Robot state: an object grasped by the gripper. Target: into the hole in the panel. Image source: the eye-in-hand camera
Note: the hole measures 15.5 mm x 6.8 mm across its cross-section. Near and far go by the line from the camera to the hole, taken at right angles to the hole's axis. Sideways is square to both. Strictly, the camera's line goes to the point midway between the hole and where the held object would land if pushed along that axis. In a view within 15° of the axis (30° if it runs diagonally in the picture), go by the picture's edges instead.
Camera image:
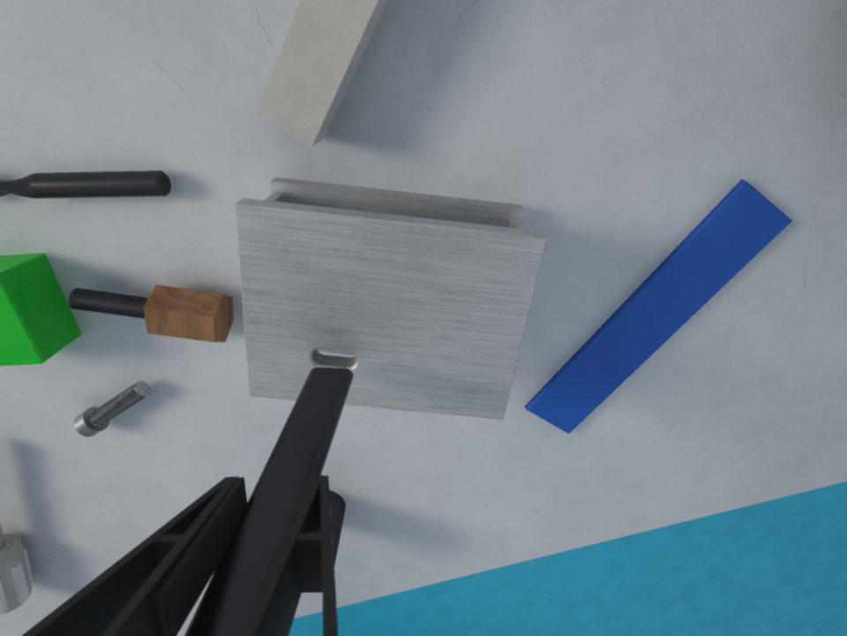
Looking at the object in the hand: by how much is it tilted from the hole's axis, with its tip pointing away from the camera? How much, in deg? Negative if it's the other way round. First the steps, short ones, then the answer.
If it were straight, the object would be seen about 36° from end-on
It's seen about 38° from end-on
Its rear end leans 38 - 36 = 2° away from the camera, so its tip points towards the camera
Answer: -2

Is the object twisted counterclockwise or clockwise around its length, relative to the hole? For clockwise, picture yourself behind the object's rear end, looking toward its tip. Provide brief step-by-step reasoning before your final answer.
Across its tip, its midline runs from (309, 374) to (353, 375)
Matched to the hole, that would run from (309, 372) to (353, 377)
So it's rolled about 8° counterclockwise
Answer: counterclockwise

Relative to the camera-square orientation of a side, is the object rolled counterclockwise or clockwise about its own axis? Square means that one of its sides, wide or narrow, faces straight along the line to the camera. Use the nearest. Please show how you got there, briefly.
Across its tip, its midline runs from (309, 374) to (353, 375)
Square to the camera, that would run from (310, 367) to (352, 382)
So it's rolled about 24° counterclockwise
Answer: counterclockwise

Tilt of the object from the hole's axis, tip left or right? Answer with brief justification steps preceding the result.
Tip at (331, 375)
50 mm back along its center line: (281, 498)
If it were straight, that would be at (292, 495)
The difference has a component of 9.1 px left
At about 4.3 px/mm, that's 9.1 / 4.3 = 2.1 mm
Its rear end leans asin(2.1 / 50) = 2° that way, so its tip points right
Answer: right

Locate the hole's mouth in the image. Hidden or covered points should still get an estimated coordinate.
(333, 359)

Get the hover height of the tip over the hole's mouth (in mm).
9.3 mm

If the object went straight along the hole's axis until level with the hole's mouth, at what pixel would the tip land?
(336, 360)
